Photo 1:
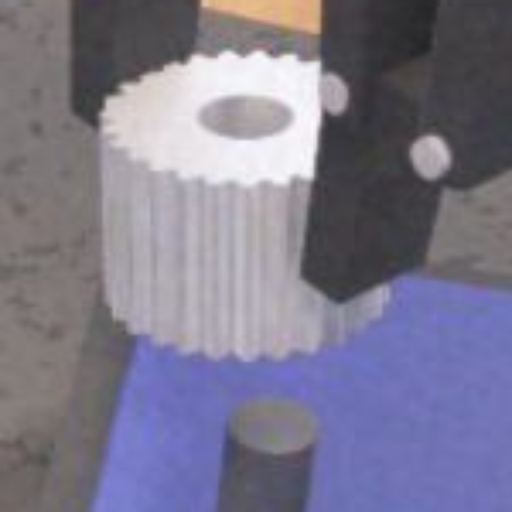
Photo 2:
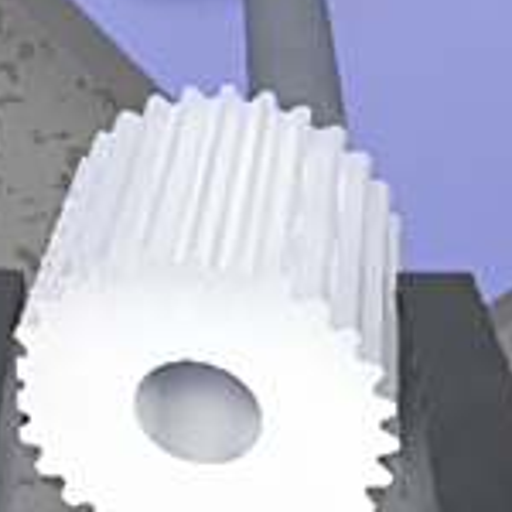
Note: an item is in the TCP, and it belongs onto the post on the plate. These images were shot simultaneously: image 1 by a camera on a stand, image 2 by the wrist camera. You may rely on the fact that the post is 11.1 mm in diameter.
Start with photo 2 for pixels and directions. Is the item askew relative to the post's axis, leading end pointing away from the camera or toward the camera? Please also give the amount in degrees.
1° away
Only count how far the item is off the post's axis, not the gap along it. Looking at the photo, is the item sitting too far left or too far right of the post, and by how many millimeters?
Too far left, 7.7 mm
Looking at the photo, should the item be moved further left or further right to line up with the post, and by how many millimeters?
Further right, 7.7 mm
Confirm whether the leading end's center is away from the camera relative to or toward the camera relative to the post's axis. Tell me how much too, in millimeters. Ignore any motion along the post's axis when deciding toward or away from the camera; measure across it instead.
1.2 mm toward
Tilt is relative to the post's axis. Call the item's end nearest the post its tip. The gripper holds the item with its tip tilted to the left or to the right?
The tip is tilted to the right.
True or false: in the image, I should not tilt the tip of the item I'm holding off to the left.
False
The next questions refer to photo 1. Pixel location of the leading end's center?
(245, 289)
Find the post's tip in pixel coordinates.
(272, 424)
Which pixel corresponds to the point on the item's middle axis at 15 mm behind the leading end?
(245, 177)
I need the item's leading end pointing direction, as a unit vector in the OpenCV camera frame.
[0.02, 0.87, 0.49]
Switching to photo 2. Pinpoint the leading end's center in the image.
(233, 229)
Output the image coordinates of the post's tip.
(299, 140)
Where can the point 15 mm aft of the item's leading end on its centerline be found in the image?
(211, 341)
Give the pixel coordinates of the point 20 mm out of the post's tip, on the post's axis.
(313, 270)
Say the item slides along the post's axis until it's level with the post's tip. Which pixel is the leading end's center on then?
(230, 134)
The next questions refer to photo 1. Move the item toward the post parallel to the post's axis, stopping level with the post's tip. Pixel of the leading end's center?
(233, 389)
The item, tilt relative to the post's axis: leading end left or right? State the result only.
right
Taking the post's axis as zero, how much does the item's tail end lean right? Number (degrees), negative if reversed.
-6
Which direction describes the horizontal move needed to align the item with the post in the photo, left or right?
Right
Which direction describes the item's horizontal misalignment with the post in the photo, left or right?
Left
